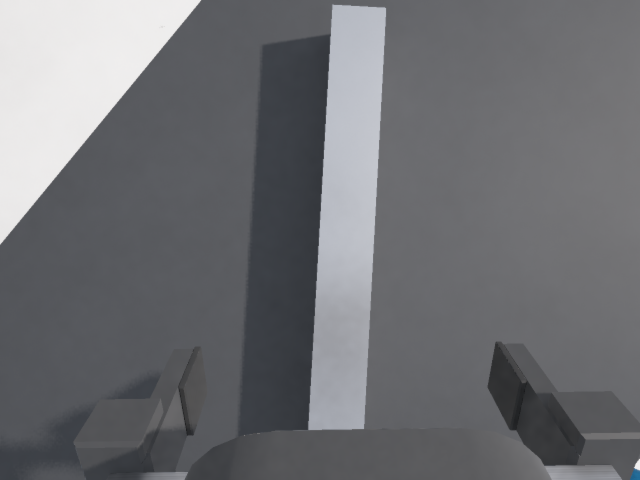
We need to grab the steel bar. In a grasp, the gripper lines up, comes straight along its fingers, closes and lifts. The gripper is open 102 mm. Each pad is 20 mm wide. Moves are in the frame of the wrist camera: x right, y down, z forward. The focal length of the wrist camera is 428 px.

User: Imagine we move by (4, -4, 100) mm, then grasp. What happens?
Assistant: It swings in the fingers, since they grip too far from its center of mass.
